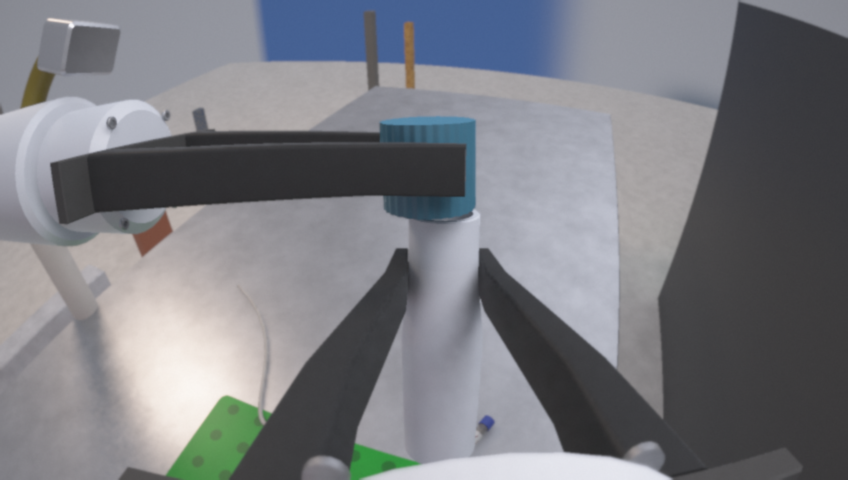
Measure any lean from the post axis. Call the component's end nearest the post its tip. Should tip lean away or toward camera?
toward
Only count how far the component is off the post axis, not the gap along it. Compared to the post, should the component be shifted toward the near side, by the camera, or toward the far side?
Toward the far side, 5.9 mm.
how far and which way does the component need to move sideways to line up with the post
4.9 mm right
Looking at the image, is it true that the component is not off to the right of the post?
Yes
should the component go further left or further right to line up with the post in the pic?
further right
